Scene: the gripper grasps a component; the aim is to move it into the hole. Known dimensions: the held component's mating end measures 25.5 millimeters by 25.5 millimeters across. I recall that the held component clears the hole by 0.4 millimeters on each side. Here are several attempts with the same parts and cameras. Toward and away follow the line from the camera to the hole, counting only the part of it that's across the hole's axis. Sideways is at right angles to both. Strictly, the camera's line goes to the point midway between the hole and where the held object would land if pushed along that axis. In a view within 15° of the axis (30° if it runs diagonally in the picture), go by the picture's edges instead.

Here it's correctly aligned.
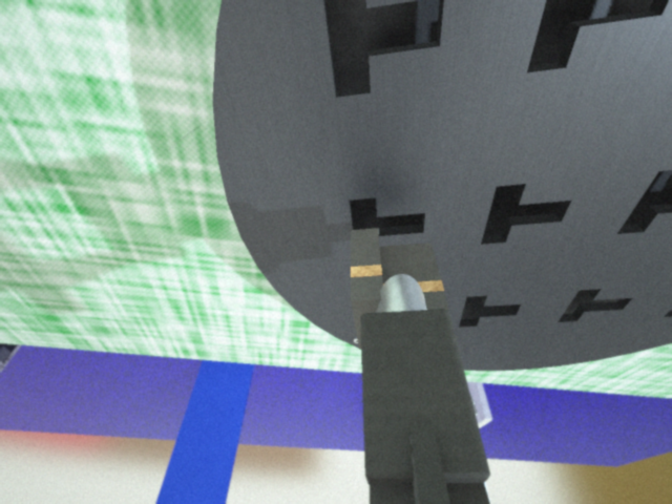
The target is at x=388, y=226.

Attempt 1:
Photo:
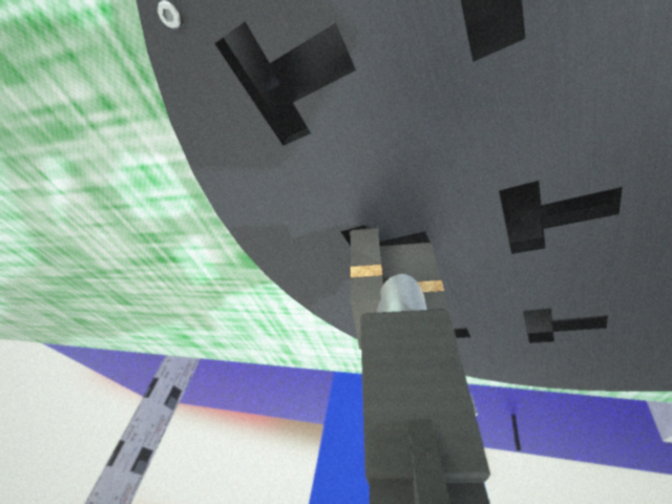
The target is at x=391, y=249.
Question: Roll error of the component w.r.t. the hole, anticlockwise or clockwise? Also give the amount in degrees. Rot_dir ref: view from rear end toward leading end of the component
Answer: clockwise, 21 degrees
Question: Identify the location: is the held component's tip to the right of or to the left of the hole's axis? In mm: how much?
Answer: right, 0.3 mm
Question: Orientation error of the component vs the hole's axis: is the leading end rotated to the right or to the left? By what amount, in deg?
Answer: left, 9 degrees
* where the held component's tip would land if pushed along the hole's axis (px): x=392, y=249

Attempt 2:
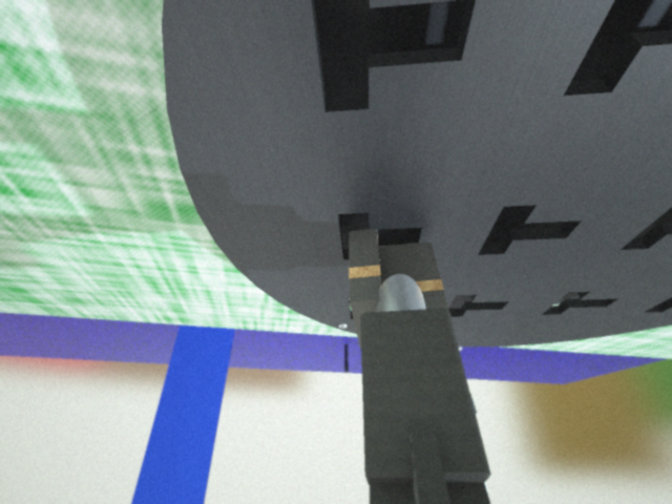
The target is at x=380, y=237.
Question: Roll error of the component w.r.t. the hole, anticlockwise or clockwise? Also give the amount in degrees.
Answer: anticlockwise, 5 degrees
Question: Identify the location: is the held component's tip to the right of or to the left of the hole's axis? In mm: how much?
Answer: right, 3.3 mm
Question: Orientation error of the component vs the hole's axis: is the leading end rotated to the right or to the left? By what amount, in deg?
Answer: left, 1 degree
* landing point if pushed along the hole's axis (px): x=390, y=244

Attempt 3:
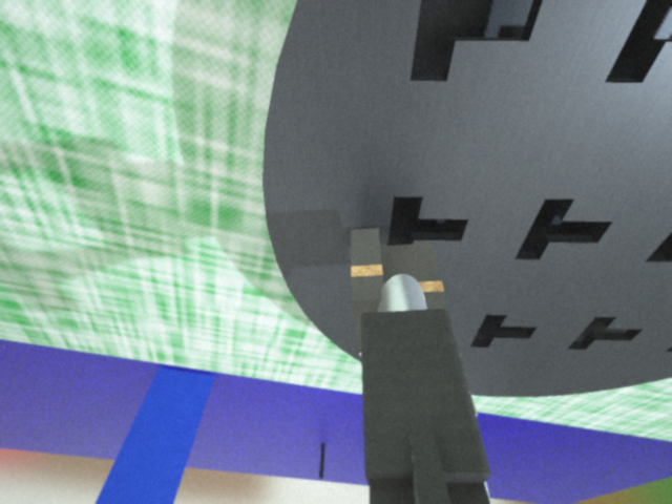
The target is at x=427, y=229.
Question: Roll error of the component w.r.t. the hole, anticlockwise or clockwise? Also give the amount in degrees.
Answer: anticlockwise, 6 degrees
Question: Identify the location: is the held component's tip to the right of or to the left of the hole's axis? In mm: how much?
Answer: left, 13.3 mm
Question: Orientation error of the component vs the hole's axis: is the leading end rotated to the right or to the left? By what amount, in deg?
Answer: right, 1 degree
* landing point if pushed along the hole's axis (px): x=389, y=237

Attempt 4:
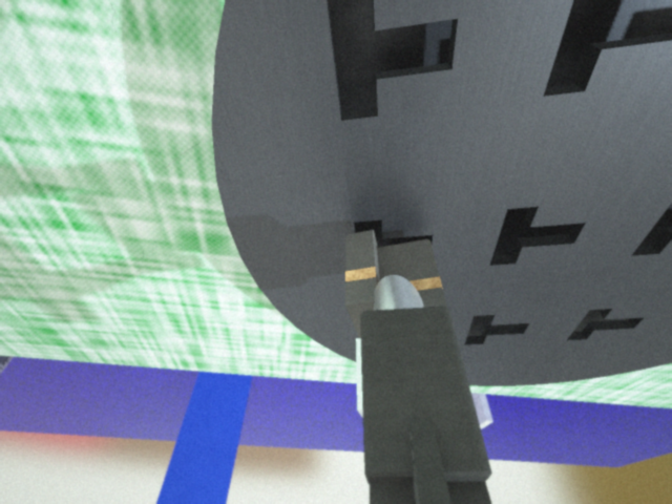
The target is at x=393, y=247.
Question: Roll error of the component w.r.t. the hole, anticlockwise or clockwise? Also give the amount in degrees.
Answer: anticlockwise, 8 degrees
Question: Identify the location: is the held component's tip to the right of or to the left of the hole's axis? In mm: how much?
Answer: left, 1.0 mm
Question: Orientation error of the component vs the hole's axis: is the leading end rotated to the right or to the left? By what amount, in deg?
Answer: 0 degrees
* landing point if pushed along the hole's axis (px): x=390, y=242

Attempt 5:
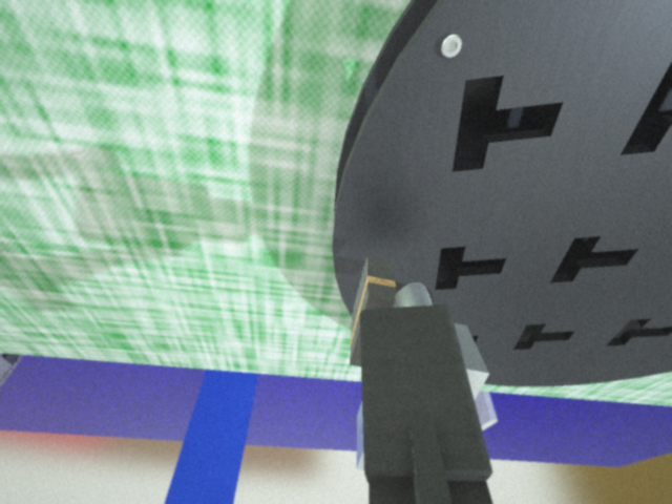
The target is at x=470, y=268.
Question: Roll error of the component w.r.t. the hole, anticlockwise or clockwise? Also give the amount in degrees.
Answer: clockwise, 17 degrees
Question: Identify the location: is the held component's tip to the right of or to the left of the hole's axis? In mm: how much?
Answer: left, 30.4 mm
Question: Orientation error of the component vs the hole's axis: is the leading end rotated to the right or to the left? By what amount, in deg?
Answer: left, 5 degrees
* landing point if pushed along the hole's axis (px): x=389, y=259
